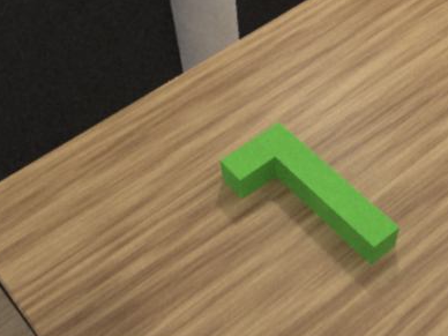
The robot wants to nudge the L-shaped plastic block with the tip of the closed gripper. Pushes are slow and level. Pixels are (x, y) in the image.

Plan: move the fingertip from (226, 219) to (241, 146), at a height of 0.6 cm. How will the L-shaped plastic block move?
It slides, and turns clockwise by about 20° (seen from above).
